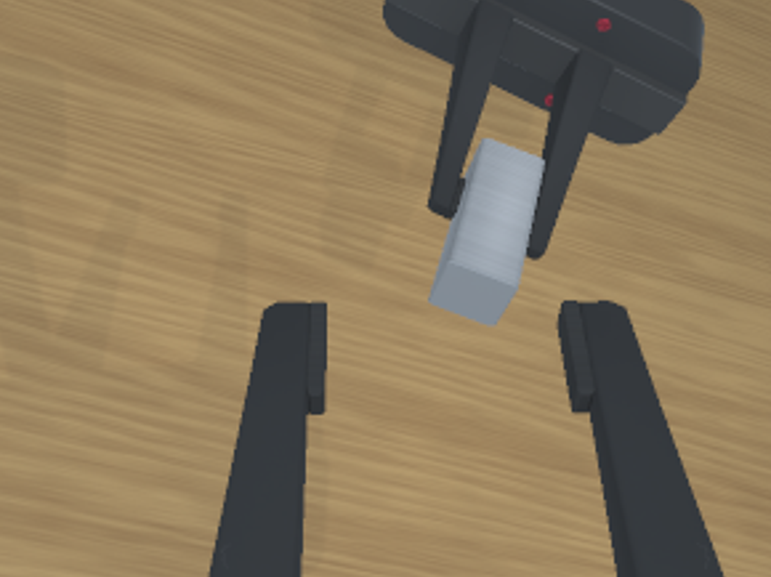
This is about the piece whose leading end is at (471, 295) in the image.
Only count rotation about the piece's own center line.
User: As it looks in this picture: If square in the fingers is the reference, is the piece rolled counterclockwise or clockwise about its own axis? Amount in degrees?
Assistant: Counterclockwise, 6.0°
